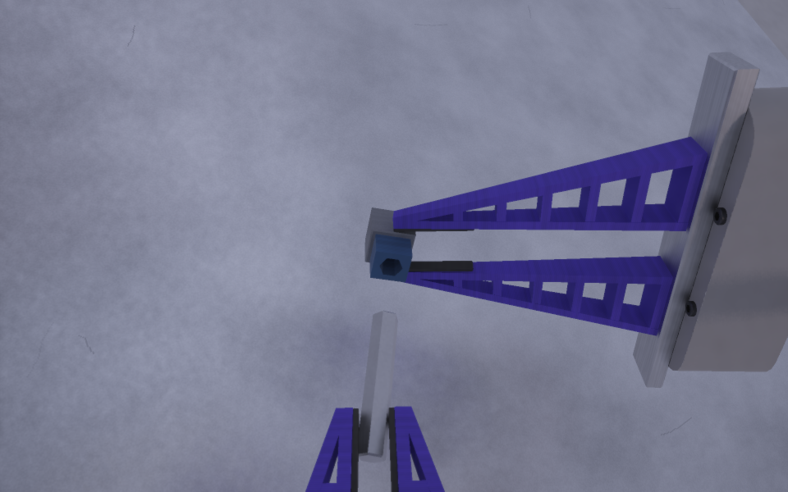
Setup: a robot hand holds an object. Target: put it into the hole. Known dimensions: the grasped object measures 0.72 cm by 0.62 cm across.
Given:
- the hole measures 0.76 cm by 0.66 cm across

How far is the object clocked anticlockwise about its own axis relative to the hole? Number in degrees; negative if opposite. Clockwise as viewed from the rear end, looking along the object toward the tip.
-9
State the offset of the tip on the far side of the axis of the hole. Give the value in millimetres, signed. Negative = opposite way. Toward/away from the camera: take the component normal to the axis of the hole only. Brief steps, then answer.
Tip at [385, 316], hole at [391, 267]
Gap along the axis ≈ 27.5 mm
Pushed straight in, it lands at [383, 256]
Its miss has a component of 11.2 px nearer to the camera
Scale that way ≈ 2.55 px/mm
Offset = 11.2 / 2.55 = 4.4 mm
Answer: -4.4
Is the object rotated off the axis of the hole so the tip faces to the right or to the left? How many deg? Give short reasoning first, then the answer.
Tip at [385, 316]
30 mm back along its center line: [374, 427]
If it were straight, that would be at [389, 407]
The difference has a component of 16.6 px to the left
At about 4.35 px/mm, that's 16.6 / 4.35 = 3.8 mm
Its rear end leans asin(3.8 / 30) = 7° that way, so its tip points to the right
Answer: 7° right
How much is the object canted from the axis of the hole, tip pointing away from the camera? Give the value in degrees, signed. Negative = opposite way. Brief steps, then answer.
Tip at [385, 316]
30 mm back along its center line: [374, 427]
If it were straight, that would be at [389, 407]
The difference has a component of 25.4 px further from the camera
At about 2.76 px/mm, that's 25.4 / 2.76 = 9.2 mm
Its rear end leans asin(9.2 / 30) = 18° that way, so its tip points nearer to the camera
Answer: -18
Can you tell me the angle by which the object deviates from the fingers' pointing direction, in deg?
20
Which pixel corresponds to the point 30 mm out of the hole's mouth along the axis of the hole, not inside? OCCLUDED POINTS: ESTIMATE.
[394, 334]
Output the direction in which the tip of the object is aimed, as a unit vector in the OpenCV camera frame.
[0.08, -0.80, 0.60]
